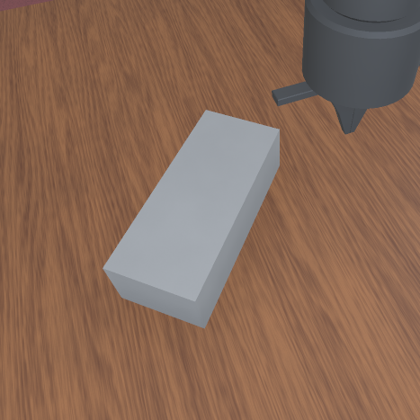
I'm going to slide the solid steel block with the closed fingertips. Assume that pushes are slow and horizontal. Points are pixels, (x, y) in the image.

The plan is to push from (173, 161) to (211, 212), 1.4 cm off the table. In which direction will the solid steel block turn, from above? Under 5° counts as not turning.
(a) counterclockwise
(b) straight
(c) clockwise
c
